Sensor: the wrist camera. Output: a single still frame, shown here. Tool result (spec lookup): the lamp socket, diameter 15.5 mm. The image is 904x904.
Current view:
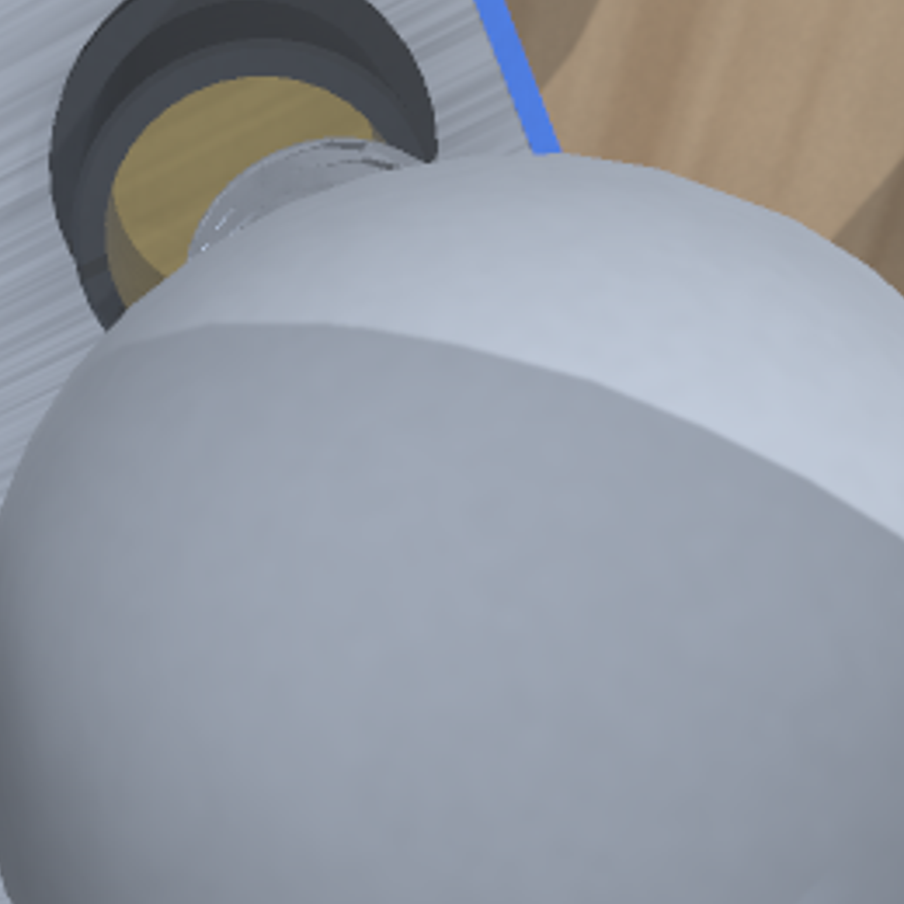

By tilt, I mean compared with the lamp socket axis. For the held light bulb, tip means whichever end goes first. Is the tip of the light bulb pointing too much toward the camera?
Yes

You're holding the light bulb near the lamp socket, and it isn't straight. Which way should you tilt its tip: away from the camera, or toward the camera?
away

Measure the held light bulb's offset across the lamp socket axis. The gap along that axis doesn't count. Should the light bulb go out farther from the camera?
No

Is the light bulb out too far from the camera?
Yes

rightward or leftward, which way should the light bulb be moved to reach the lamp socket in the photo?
leftward
